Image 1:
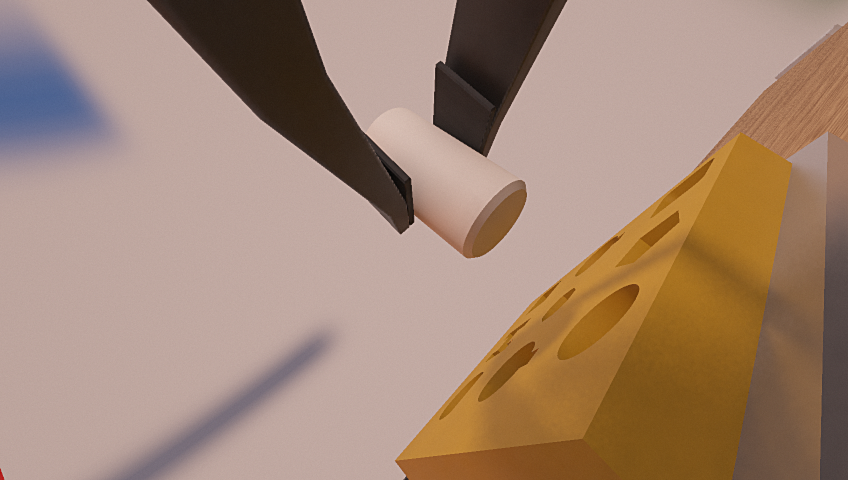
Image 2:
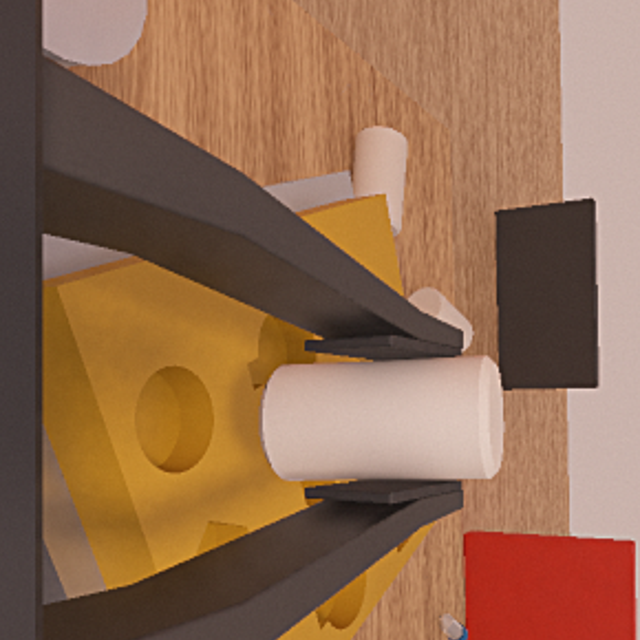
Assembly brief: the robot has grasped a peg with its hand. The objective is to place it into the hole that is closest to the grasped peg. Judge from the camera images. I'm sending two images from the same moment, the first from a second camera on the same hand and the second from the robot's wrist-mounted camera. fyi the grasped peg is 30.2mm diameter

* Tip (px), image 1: [500, 224]
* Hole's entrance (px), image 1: [595, 321]
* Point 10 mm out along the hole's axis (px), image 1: [568, 297]
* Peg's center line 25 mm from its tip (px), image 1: [444, 184]
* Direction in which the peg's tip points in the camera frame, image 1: [0.68, 0.59, -0.44]
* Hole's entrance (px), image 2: [177, 419]
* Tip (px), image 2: [282, 422]
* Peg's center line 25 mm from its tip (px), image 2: [373, 420]
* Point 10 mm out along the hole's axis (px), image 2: [204, 419]
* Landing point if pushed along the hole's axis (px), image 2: [166, 423]
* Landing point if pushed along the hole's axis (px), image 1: [604, 317]

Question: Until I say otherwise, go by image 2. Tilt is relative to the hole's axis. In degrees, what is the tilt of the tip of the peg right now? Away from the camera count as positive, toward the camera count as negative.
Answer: -11°

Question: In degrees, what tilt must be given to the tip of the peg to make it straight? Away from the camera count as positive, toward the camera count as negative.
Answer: +11°

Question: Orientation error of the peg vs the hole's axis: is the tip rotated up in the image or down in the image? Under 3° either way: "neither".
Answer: neither

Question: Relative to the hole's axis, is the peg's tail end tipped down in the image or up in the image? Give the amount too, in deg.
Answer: 1° up

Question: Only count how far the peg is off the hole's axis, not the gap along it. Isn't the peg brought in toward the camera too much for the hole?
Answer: Yes

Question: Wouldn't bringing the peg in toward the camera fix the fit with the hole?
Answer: No

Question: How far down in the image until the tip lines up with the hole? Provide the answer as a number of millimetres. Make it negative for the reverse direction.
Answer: -1.2

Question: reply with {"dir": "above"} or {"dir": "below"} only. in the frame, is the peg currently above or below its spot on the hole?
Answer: {"dir": "below"}
